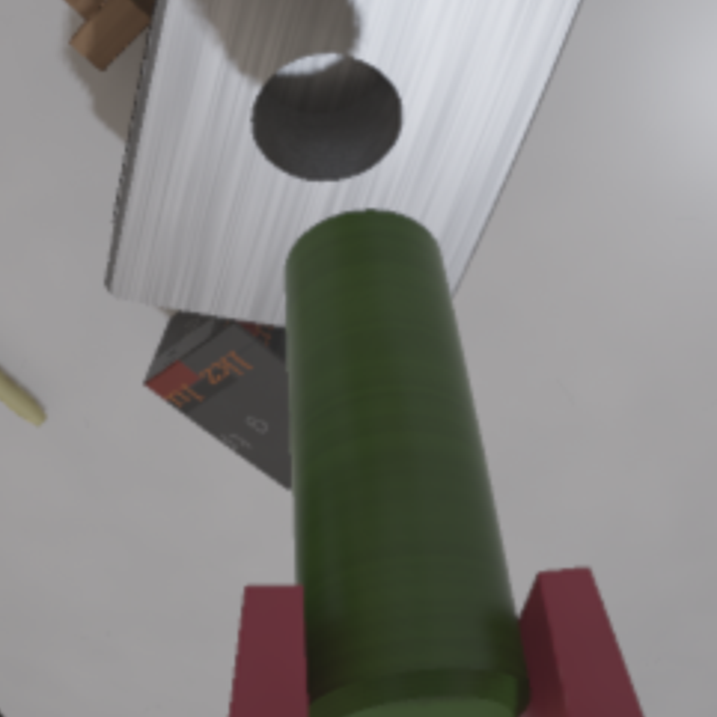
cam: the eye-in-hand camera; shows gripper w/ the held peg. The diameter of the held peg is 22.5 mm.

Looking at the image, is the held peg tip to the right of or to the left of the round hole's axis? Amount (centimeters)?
right, 0.27 cm
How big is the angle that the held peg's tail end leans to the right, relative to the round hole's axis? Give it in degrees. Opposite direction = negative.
0
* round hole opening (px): (327, 120)
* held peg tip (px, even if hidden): (362, 261)
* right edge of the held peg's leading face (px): (426, 252)
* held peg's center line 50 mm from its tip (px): (399, 563)
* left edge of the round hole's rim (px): (251, 130)
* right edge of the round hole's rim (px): (403, 110)
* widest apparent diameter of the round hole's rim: 153 px
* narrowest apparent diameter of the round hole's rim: 127 px
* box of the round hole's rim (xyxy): [250, 54, 403, 181]
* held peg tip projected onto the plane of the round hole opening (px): (342, 119)
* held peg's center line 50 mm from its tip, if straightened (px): (400, 563)
